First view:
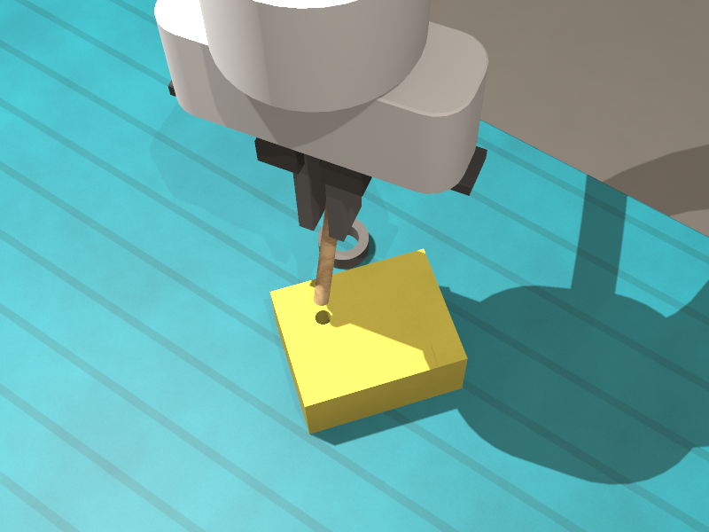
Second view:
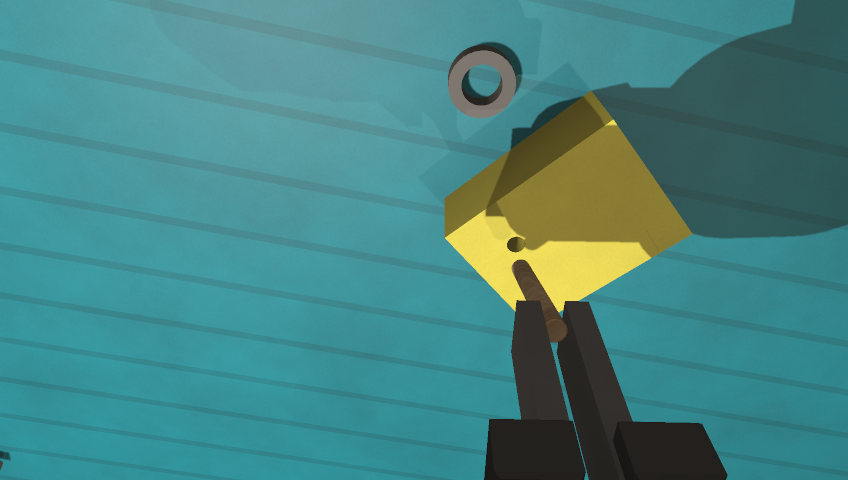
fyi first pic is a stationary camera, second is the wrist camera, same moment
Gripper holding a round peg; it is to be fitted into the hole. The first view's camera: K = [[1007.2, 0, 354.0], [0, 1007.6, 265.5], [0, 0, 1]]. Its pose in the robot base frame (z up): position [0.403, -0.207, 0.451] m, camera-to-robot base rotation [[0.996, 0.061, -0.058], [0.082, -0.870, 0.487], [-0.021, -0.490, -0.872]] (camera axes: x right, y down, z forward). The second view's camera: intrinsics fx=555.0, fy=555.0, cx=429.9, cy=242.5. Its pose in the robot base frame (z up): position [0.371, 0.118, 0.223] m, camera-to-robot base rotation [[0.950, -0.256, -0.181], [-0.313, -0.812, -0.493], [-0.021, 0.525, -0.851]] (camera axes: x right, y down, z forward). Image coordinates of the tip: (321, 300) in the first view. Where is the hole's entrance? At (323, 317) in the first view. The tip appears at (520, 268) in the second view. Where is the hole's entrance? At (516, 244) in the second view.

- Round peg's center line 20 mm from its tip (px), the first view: (325, 269)
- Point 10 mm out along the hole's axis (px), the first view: (322, 307)
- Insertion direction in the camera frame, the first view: [0.02, 0.49, 0.87]
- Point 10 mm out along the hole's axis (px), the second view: (518, 258)
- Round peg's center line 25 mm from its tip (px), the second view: (532, 289)
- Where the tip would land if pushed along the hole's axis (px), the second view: (515, 244)
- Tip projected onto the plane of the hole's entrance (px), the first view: (322, 317)
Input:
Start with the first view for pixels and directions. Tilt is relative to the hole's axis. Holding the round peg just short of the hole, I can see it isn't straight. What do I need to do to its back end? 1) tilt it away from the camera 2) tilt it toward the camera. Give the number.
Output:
2
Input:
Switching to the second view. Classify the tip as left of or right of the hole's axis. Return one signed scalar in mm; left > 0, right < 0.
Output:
+0.2
